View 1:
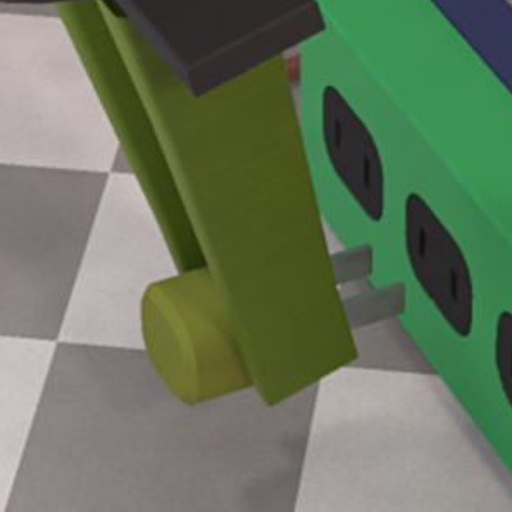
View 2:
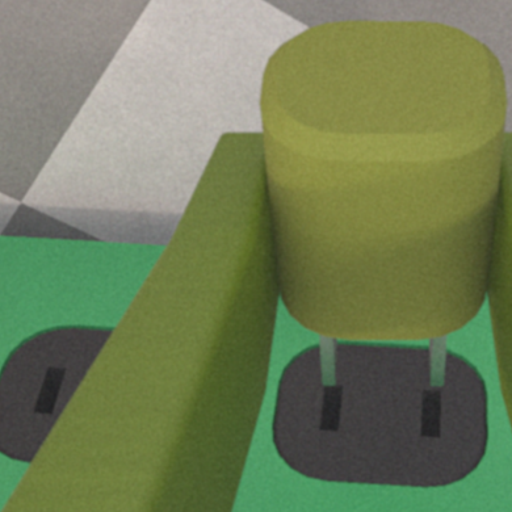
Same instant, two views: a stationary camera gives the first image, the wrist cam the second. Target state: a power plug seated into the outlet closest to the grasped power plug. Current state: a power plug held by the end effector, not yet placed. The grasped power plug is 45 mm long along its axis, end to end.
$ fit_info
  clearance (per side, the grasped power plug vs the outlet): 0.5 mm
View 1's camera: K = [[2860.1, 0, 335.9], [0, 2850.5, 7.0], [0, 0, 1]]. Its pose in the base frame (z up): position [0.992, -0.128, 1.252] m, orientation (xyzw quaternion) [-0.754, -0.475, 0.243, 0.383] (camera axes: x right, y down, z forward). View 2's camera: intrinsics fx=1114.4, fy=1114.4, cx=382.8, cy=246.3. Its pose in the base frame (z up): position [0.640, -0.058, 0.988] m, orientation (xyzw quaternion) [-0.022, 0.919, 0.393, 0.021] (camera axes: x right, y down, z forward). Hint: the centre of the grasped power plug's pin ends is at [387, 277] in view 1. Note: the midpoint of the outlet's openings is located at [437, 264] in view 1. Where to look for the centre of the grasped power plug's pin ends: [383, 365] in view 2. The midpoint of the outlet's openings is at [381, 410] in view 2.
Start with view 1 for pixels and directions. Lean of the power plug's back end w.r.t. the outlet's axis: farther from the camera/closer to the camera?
closer
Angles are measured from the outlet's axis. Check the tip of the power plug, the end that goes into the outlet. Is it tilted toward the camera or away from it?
Away from it
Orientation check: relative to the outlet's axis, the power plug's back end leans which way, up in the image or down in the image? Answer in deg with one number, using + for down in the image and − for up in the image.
-1
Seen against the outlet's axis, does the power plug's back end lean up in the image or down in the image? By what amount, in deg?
1 degree up
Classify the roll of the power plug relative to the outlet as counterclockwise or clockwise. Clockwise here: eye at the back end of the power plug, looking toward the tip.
counterclockwise
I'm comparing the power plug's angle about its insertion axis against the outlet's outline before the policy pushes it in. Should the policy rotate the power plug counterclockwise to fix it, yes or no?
No.
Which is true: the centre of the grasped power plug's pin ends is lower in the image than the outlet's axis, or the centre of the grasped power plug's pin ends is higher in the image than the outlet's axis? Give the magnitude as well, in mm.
1 mm higher
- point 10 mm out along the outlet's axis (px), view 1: [389, 280]
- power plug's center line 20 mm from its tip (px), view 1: [288, 307]
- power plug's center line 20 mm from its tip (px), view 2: [383, 255]
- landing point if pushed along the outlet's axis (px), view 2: [381, 415]
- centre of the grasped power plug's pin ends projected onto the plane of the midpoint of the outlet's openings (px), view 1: [438, 261]
